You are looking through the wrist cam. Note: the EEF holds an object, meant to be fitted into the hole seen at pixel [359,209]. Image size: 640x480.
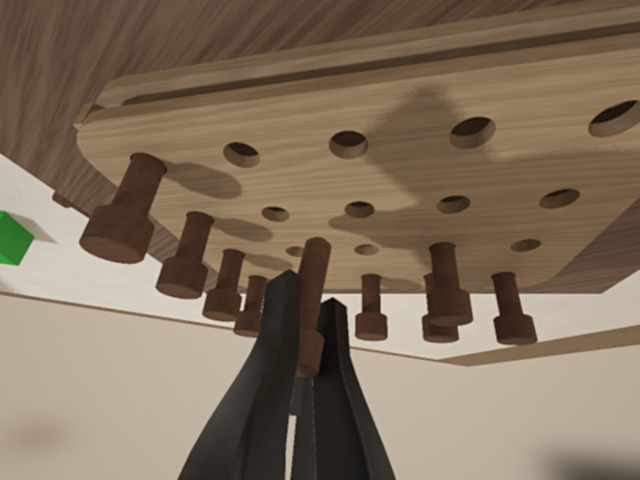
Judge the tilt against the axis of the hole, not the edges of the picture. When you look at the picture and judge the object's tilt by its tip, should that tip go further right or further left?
The tip should go further left.
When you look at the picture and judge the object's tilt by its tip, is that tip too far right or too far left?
The tip is too far right.
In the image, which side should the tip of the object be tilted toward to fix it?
Left
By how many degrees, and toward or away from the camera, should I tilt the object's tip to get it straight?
6 degrees, toward the camera.
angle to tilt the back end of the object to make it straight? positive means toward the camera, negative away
-6°
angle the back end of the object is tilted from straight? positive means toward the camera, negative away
+6°
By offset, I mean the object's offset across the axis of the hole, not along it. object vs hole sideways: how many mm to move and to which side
13.0 mm, right
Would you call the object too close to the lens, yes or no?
No
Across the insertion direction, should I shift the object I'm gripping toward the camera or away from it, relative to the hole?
I should shift it toward the camera.
